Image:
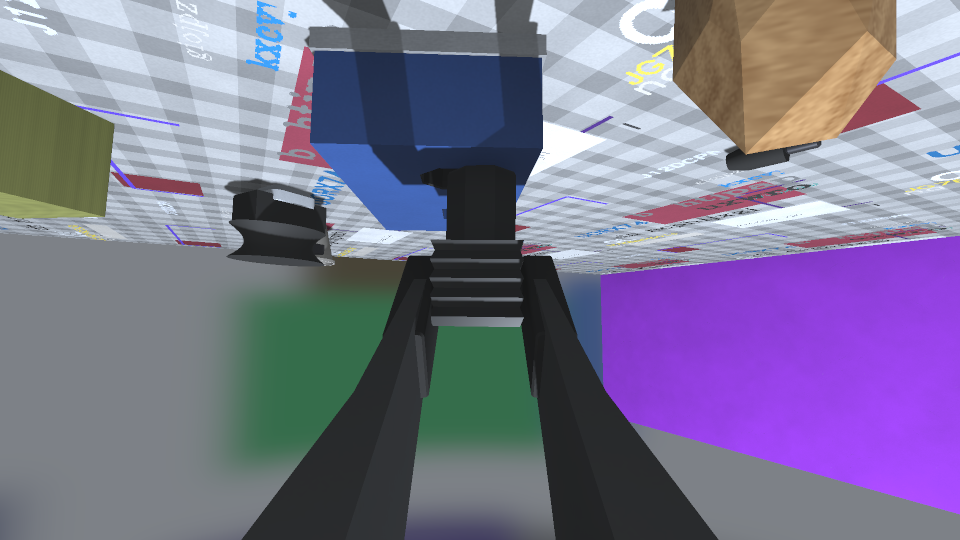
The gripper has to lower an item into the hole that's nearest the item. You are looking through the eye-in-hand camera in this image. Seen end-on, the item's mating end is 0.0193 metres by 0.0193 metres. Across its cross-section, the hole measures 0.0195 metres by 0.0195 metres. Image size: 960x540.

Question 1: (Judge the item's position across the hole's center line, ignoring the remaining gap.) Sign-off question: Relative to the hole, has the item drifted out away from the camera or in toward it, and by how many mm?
In toward the camera, 10.2 mm
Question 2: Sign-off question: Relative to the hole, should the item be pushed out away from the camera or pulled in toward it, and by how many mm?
Out away from the camera, 10.2 mm
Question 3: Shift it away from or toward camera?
Away
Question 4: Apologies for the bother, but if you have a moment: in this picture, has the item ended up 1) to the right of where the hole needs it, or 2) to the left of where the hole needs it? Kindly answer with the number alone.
1
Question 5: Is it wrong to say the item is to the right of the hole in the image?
No
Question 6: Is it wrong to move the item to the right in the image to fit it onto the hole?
Yes
